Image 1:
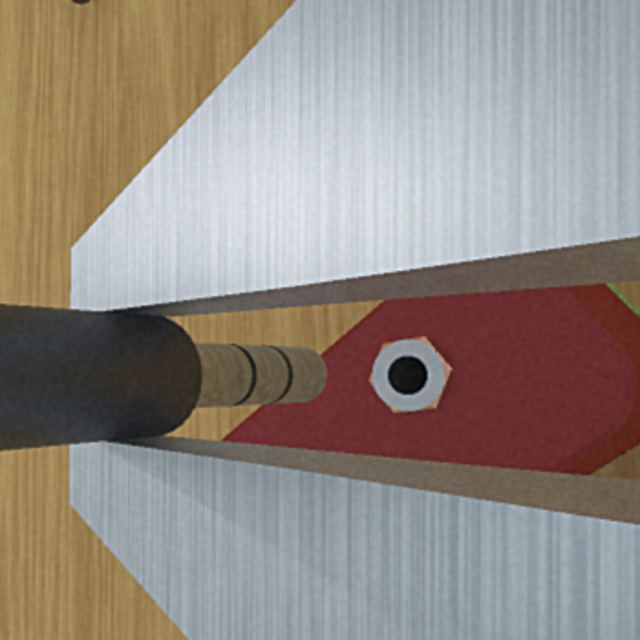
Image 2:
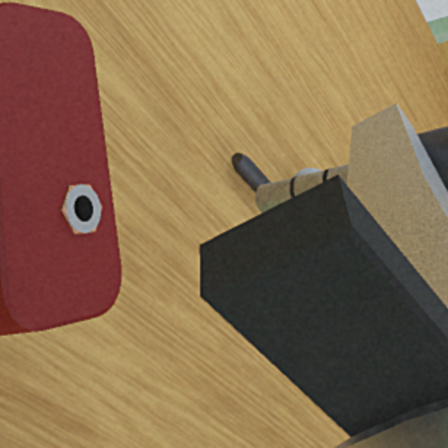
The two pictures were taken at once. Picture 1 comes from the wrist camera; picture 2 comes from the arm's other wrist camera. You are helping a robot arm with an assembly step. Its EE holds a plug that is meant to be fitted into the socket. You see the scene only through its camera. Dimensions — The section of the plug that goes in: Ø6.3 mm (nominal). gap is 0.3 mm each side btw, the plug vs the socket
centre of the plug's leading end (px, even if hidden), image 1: (304, 374)
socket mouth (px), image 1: (407, 375)
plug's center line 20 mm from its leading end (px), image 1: (210, 375)
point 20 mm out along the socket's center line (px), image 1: (358, 374)
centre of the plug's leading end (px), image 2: (261, 201)
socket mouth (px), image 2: (83, 208)
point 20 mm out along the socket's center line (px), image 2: (139, 194)
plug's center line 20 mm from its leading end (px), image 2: (347, 182)
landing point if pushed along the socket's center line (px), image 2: (67, 243)
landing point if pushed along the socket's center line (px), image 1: (473, 376)
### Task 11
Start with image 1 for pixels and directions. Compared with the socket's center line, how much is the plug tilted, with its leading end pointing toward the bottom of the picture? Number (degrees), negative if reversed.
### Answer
-1
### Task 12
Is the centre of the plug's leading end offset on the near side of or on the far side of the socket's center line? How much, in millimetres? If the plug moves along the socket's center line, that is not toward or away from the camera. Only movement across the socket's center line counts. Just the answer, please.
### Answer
near side, 11 mm
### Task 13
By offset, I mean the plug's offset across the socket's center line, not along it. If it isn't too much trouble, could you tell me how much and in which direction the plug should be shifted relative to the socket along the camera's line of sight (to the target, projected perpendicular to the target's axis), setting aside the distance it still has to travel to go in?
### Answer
11 mm away from the camera
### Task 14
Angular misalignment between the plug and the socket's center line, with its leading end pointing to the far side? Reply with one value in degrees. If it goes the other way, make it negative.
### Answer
0
